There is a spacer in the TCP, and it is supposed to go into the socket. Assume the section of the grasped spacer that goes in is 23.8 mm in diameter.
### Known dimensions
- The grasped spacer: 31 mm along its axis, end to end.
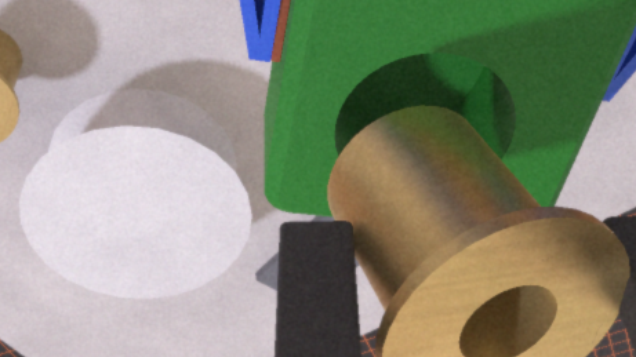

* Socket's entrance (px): (424, 131)
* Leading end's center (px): (405, 176)
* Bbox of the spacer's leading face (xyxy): [327, 105, 479, 240]
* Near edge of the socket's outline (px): (408, 56)
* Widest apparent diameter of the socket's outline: 183 px
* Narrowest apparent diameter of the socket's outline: 144 px
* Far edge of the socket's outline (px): (439, 197)
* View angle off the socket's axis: 37°
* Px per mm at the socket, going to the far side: 5.1
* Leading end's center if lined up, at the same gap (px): (438, 183)
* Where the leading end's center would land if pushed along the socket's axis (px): (394, 124)
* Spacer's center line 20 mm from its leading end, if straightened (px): (425, 275)
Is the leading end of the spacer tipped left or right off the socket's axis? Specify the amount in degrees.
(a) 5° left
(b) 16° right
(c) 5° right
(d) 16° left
d
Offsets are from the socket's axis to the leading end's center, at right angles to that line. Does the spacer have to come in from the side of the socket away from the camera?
No
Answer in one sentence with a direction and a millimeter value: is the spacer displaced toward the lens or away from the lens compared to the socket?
It is displaced 2.7 mm toward the lens.
